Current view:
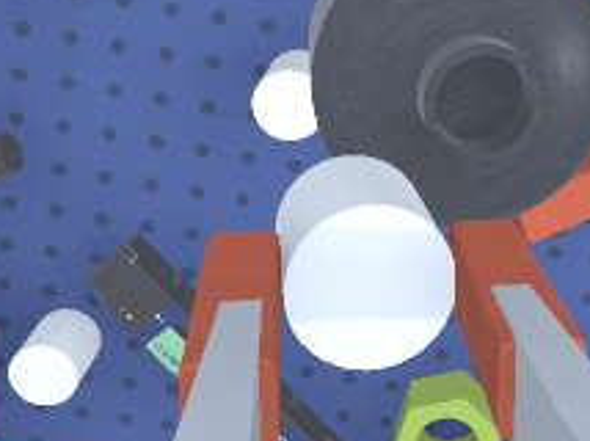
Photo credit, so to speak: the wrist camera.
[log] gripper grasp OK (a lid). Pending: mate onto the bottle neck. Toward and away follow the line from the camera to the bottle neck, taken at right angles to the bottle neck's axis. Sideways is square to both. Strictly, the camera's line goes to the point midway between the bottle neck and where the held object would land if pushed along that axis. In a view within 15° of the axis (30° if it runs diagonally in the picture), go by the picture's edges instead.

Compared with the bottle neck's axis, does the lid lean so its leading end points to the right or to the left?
left
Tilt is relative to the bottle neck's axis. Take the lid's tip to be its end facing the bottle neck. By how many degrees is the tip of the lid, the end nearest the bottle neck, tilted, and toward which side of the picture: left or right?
3.4° to the left
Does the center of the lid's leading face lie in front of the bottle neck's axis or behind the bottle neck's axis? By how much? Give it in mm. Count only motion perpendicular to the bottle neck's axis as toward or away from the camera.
11 mm behind
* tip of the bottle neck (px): [484, 105]
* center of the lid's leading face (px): [350, 226]
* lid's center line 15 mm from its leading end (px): [361, 257]
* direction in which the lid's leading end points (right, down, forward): [-0.22, -0.19, 0.96]
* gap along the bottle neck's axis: 1 mm
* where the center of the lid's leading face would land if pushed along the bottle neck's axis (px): [350, 225]
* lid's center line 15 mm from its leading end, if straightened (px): [355, 259]
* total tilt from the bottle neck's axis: 3.4°
